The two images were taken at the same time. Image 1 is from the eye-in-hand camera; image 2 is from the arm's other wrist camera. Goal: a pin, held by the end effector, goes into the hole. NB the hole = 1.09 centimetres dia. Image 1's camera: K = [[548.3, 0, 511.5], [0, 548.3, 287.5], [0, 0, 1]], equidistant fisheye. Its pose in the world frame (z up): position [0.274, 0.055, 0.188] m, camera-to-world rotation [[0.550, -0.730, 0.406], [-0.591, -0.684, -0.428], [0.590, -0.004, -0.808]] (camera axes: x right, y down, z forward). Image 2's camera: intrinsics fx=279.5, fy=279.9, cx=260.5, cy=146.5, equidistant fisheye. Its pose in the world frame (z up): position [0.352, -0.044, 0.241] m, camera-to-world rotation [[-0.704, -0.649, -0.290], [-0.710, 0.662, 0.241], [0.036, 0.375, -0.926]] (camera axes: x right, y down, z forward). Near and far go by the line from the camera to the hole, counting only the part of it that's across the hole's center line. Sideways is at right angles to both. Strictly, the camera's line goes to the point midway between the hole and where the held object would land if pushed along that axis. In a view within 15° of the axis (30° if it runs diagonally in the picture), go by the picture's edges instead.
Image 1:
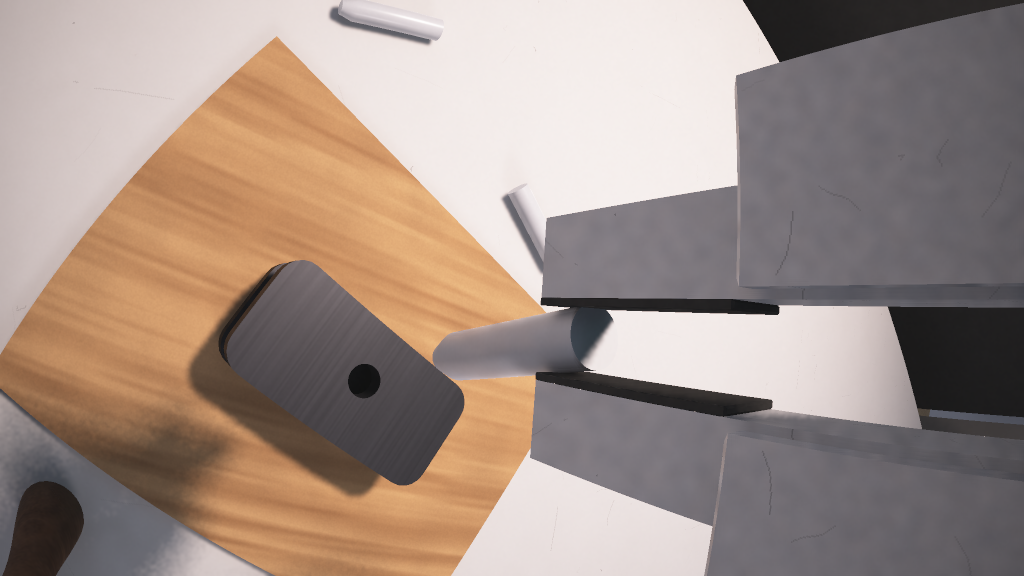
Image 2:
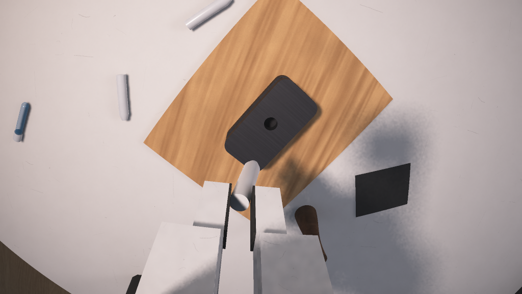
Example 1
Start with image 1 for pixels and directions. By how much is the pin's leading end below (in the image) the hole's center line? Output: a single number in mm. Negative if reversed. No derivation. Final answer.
-11.4
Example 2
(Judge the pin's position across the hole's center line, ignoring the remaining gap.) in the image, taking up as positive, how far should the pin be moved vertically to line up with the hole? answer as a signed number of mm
-11.4 mm
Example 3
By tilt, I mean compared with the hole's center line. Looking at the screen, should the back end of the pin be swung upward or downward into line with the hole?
downward
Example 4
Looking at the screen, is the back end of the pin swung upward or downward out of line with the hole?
upward
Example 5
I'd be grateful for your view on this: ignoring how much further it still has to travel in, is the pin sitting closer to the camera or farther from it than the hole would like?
closer
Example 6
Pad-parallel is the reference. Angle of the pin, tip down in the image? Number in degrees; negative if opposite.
9.6
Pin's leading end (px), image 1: [444, 357]
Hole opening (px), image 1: [364, 381]
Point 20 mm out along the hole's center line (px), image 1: [389, 391]
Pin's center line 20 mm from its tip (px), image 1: [502, 350]
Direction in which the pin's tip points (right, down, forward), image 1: [-0.59, 0.17, 0.79]
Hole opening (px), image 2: [270, 123]
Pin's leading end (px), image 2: [253, 164]
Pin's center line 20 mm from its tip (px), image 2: [247, 180]
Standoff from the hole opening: 62.6 mm
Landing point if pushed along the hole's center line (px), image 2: [252, 130]
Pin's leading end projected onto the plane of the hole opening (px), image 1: [345, 335]
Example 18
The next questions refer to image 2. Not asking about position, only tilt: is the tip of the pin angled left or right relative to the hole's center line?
Right
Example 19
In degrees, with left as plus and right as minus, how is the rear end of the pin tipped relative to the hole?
+9.3°
